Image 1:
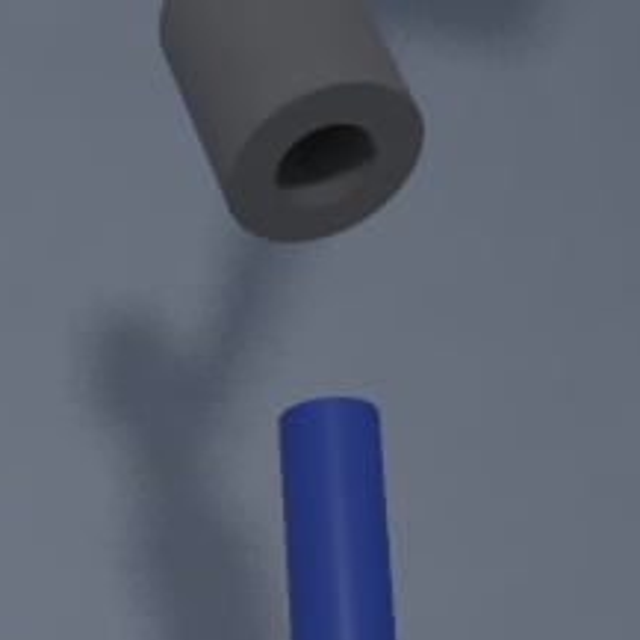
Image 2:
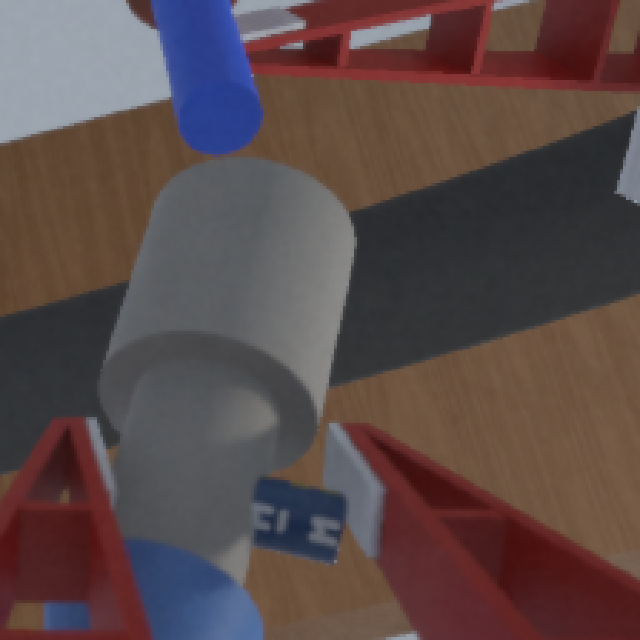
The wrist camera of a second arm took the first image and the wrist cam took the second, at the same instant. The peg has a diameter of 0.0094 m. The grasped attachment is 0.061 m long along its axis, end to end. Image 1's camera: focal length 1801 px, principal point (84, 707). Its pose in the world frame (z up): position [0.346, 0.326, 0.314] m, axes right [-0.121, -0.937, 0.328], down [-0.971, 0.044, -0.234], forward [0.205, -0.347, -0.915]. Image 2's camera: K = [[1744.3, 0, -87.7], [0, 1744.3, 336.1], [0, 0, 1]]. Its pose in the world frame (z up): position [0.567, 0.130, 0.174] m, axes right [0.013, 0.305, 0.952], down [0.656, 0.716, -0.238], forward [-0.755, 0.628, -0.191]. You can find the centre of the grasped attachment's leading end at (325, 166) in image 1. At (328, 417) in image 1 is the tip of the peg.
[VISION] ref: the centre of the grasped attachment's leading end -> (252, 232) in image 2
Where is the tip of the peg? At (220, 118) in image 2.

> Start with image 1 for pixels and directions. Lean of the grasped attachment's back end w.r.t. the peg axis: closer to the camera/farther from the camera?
farther

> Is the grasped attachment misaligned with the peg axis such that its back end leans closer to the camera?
no

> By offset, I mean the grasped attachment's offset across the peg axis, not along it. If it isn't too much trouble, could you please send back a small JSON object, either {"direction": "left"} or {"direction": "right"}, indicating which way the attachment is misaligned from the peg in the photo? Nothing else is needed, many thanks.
{"direction": "right"}

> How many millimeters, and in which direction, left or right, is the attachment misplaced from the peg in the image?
1 mm, right

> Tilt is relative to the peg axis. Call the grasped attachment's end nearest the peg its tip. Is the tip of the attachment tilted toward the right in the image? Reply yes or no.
yes
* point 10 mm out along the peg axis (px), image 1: (321, 318)
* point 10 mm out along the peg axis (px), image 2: (231, 163)
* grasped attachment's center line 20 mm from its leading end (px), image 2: (213, 380)
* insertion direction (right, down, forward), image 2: [0.02, -0.58, 0.81]
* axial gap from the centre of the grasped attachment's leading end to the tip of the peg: 26 mm
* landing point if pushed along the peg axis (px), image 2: (220, 107)
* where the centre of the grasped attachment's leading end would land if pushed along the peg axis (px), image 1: (342, 417)
